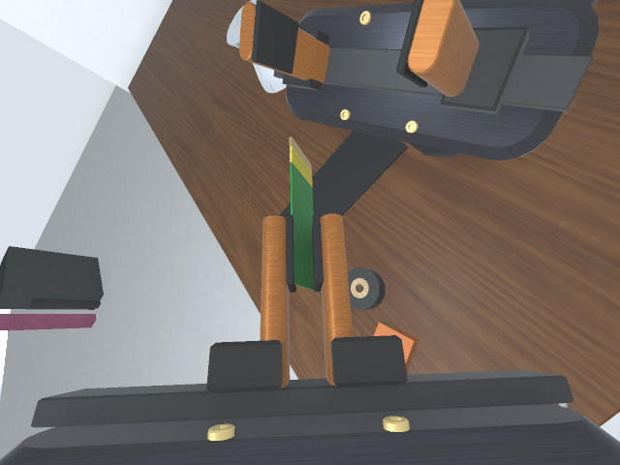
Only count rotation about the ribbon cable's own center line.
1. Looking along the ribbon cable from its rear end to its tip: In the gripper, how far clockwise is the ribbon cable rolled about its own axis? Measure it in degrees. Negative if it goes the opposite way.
-23
